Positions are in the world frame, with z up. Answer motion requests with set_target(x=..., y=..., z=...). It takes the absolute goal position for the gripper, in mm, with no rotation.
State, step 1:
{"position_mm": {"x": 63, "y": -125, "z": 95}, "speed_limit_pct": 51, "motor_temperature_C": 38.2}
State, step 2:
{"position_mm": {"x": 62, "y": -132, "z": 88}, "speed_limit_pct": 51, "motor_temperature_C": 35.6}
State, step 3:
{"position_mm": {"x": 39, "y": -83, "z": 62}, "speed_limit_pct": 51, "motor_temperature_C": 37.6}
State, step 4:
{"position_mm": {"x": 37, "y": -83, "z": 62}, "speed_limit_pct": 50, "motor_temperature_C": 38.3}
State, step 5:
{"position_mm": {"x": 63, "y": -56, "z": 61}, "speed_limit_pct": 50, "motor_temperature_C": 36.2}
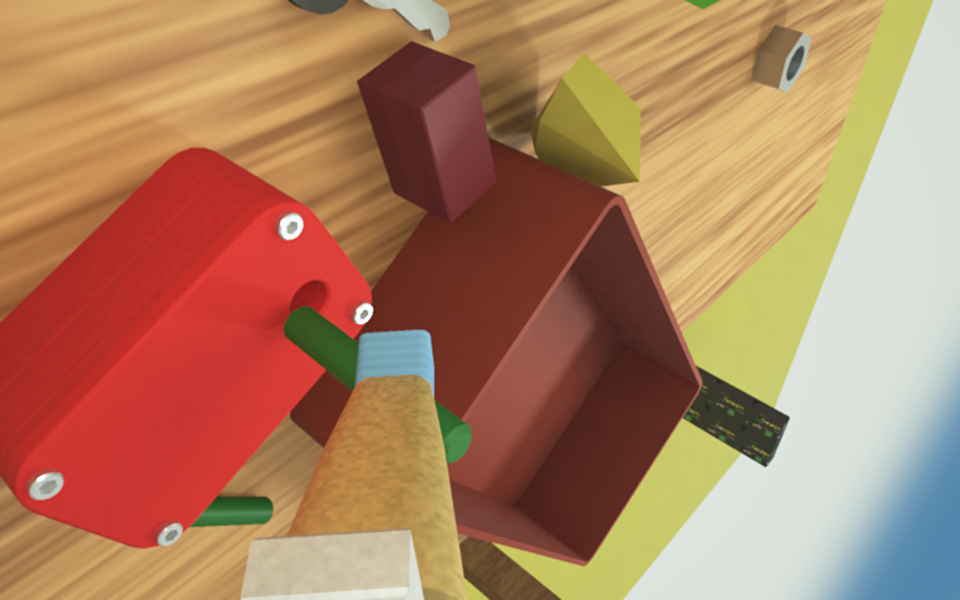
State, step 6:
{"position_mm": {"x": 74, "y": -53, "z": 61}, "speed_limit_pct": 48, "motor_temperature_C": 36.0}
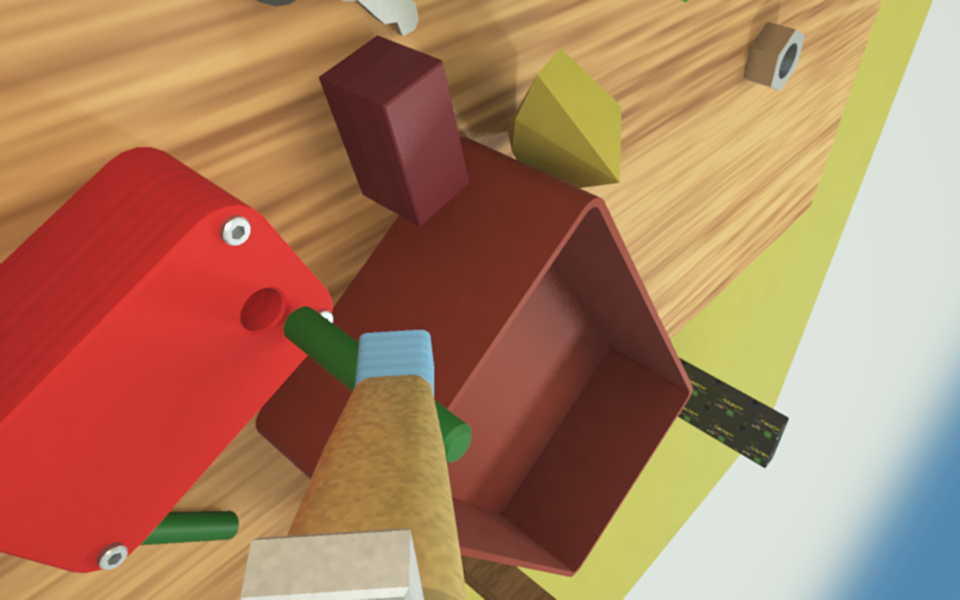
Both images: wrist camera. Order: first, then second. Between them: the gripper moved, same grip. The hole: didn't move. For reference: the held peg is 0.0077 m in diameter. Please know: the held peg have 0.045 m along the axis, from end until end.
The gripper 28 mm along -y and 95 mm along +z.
set_target(x=74, y=-81, z=156)
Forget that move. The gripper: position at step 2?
{"x": 62, "y": -132, "z": 88}
